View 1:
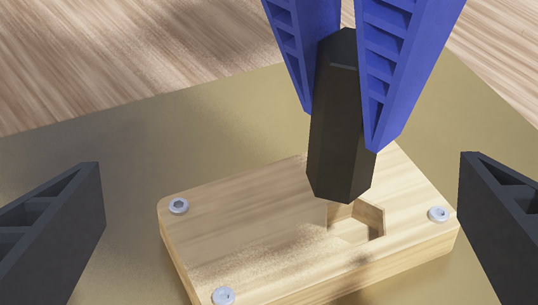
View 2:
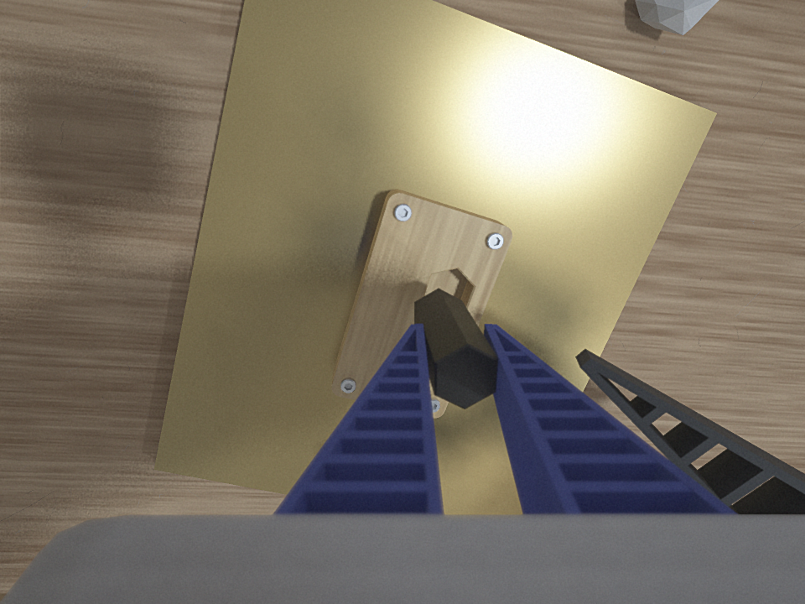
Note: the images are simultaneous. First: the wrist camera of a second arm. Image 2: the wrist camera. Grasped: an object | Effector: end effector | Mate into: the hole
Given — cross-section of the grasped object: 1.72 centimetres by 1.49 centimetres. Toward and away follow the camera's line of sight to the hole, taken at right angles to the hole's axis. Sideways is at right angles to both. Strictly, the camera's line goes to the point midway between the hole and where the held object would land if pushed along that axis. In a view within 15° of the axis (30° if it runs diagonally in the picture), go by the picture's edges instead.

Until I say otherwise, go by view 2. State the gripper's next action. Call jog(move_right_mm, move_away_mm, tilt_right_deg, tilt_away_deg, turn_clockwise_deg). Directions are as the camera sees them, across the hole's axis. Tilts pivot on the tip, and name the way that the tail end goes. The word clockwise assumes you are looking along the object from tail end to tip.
jog(6.3, 0.3, 0, 0, 18)
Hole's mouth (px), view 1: [355, 219]
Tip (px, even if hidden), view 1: [337, 181]
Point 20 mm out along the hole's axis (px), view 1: [364, 167]
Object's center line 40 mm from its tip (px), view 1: [355, 55]
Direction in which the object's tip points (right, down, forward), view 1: [-0.03, 0.71, 0.70]
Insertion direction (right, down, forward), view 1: [-0.03, 0.71, 0.70]
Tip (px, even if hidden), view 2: [437, 313]
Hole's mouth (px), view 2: [448, 292]
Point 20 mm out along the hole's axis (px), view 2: [461, 314]
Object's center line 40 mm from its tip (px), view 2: [464, 373]
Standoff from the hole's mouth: 1.22 cm
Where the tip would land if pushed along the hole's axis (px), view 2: [431, 300]
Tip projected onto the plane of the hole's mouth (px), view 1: [333, 212]
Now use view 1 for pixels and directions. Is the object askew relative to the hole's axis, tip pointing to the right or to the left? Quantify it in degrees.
0 degrees
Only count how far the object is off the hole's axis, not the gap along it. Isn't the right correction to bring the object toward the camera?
Yes
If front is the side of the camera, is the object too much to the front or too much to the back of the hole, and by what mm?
Too much to the back, 1.2 mm.
